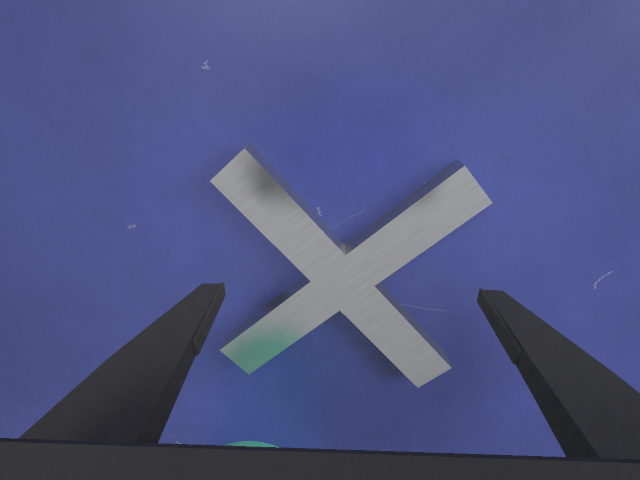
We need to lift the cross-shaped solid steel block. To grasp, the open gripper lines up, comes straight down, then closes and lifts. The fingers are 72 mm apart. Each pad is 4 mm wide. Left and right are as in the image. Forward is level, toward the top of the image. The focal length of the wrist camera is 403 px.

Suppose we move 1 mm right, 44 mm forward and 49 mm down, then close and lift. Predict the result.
The fingers miss it, and close on air.
